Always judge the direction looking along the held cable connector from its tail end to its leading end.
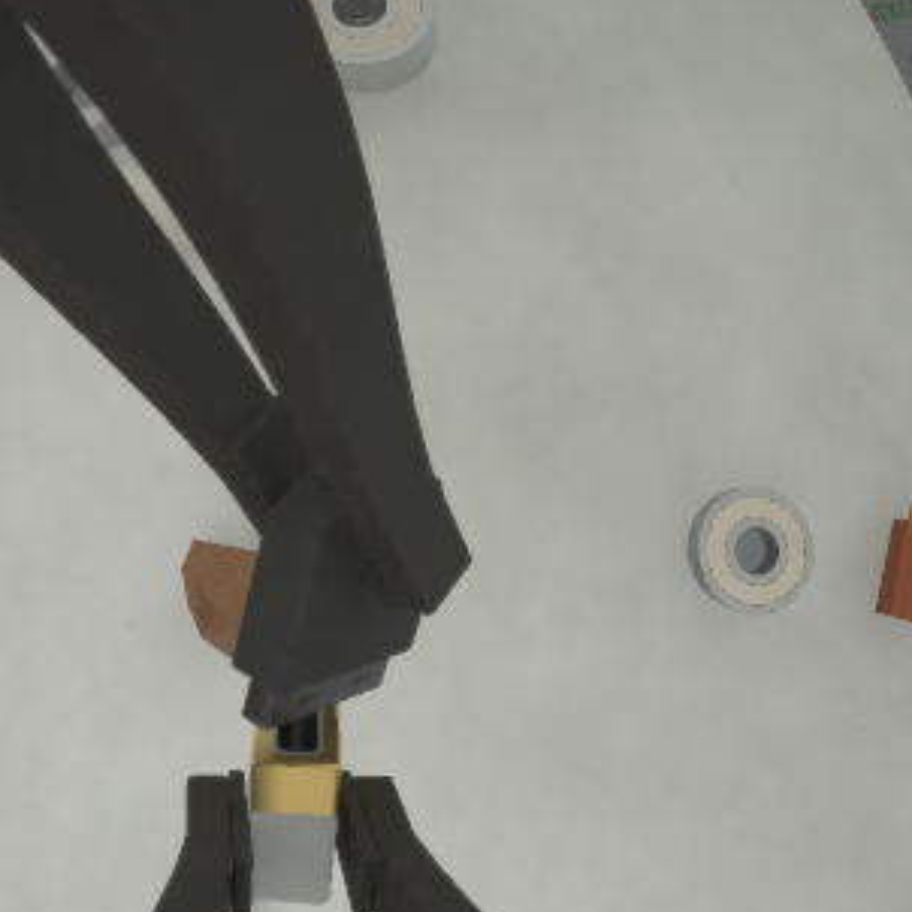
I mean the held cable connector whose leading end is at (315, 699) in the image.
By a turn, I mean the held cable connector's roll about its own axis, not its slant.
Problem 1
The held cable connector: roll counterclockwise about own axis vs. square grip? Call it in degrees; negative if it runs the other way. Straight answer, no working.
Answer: 9
